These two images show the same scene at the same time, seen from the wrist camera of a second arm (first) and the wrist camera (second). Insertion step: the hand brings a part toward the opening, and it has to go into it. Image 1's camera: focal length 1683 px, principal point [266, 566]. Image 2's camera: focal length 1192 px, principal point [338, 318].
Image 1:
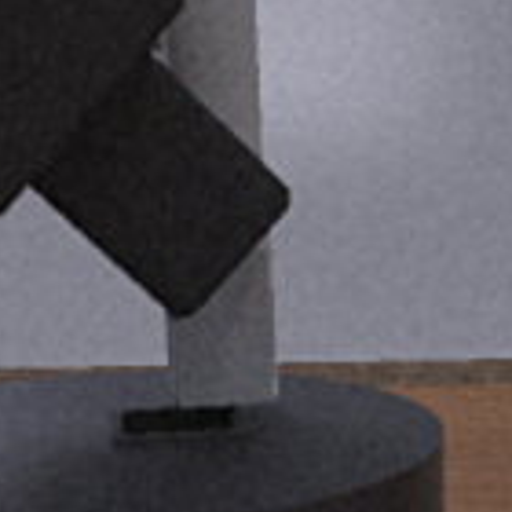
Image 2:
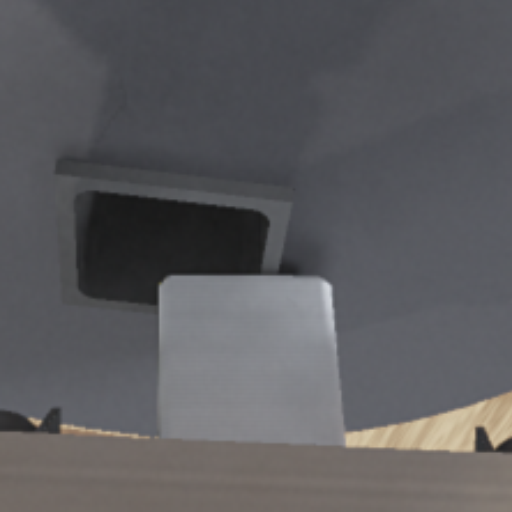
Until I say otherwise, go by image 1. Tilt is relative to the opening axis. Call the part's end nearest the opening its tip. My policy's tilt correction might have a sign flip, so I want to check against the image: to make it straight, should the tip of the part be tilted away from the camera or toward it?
The tip should be tilted away from the camera.

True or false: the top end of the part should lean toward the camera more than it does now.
True

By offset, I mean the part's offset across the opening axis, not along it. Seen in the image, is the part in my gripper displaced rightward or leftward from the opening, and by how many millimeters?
Rightward, 6 mm

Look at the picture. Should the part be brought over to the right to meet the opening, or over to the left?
left

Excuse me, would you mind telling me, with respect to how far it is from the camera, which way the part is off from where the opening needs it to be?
Too far from the camera
